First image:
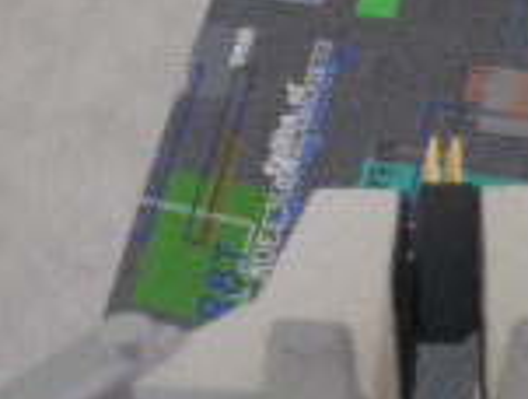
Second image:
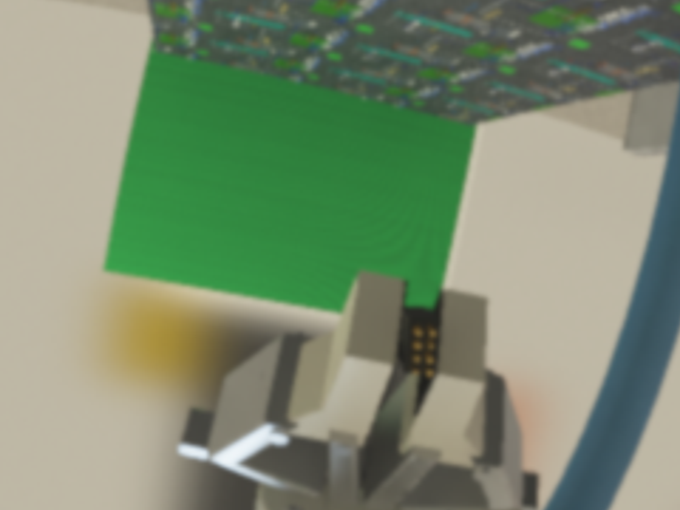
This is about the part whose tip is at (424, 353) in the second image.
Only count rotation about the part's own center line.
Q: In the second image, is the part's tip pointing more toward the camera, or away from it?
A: toward
